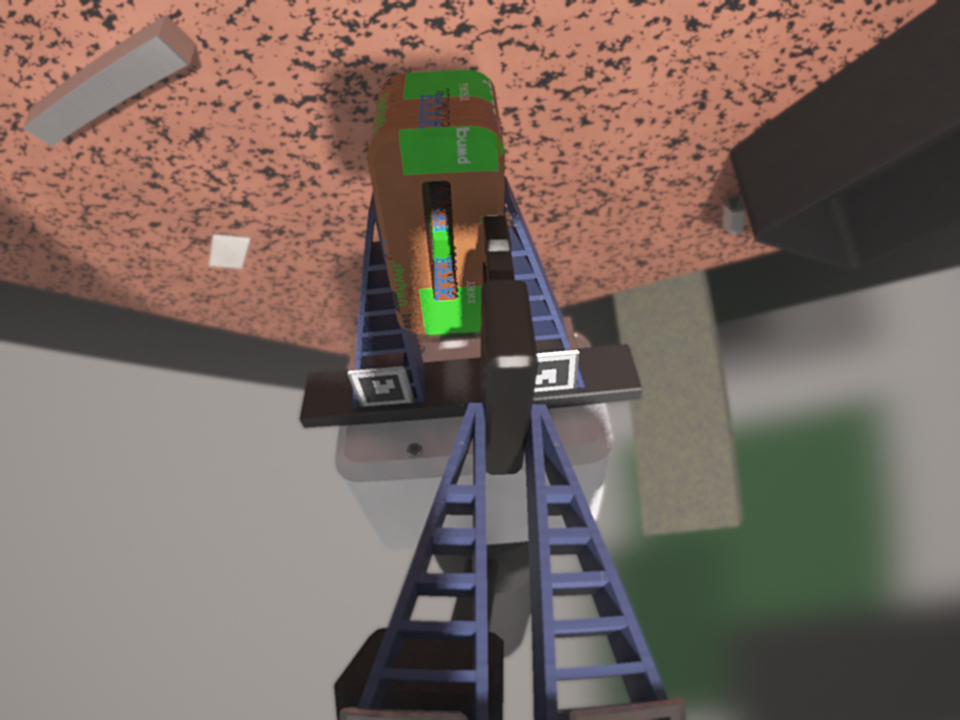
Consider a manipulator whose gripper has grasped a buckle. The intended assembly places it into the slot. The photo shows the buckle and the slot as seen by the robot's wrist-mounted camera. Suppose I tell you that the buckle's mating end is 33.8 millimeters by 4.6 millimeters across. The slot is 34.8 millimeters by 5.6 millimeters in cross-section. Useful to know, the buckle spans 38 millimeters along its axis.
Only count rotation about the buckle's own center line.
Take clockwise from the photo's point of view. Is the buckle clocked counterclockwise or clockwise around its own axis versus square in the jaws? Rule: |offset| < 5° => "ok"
ok
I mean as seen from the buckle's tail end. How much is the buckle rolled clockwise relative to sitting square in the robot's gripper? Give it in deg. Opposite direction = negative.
-3
